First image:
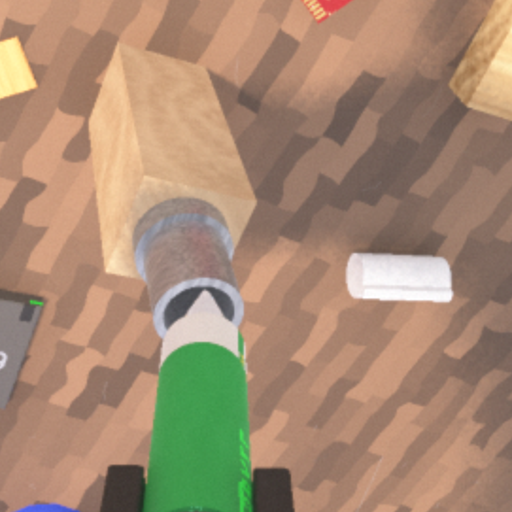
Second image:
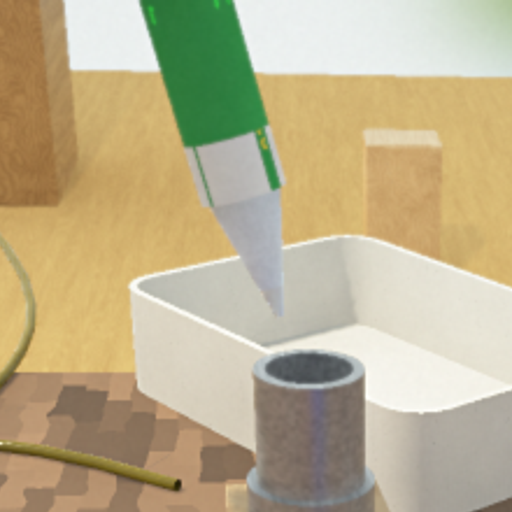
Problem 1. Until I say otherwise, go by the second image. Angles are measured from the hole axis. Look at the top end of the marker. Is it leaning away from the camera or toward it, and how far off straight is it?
Away from the camera, 6 degrees
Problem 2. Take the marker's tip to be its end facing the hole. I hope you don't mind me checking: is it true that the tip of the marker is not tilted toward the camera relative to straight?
No
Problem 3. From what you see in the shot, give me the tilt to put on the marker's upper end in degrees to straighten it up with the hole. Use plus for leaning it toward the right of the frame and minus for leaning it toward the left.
15°
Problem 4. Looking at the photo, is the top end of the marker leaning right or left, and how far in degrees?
Left, 15°
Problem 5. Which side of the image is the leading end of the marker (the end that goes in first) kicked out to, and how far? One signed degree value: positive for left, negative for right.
-15°
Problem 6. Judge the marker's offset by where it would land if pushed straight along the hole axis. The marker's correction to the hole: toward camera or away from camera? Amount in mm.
Toward camera, 10.6 mm.
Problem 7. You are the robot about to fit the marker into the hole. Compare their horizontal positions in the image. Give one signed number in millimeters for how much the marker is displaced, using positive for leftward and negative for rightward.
+5.4 mm
